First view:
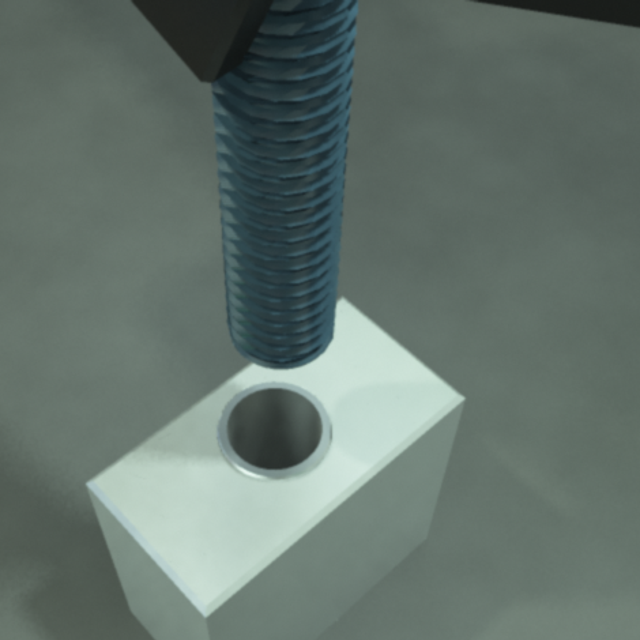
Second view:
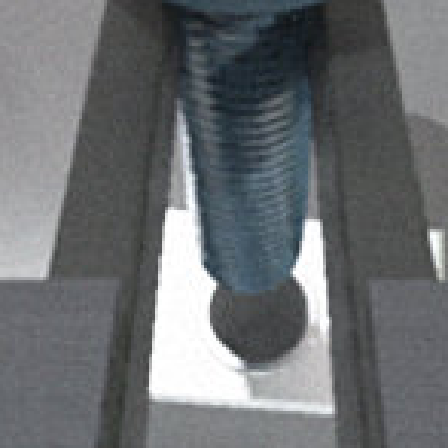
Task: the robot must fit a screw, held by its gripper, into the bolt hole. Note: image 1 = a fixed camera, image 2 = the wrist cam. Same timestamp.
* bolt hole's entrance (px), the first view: [274, 427]
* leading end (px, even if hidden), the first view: [281, 329]
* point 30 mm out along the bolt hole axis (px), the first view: [273, 344]
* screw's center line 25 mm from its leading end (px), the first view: [281, 236]
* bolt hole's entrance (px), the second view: [258, 310]
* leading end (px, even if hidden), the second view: [248, 242]
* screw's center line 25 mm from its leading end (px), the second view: [247, 177]
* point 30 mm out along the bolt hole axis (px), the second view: [259, 249]
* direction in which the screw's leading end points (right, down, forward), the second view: [0.00, 0.61, 0.79]
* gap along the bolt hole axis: 32.8 mm
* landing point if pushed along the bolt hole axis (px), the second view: [247, 310]
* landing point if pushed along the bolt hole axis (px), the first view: [281, 422]
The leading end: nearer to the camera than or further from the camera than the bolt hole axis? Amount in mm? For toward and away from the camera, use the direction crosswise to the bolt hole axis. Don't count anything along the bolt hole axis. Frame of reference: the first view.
1.4 mm further
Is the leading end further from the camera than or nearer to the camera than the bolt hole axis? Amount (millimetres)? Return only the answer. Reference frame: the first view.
1.4 mm further
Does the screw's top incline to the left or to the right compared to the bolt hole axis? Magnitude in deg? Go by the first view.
0 deg
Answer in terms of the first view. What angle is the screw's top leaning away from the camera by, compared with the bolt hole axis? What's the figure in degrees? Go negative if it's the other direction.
0
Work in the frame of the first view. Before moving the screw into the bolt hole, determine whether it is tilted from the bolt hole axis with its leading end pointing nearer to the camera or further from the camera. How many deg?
0 deg
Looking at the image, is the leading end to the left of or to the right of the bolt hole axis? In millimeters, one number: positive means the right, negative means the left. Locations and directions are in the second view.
-2.0
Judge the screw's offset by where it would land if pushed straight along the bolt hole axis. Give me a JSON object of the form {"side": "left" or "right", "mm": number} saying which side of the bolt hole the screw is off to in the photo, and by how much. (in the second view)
{"side": "left", "mm": 2.0}
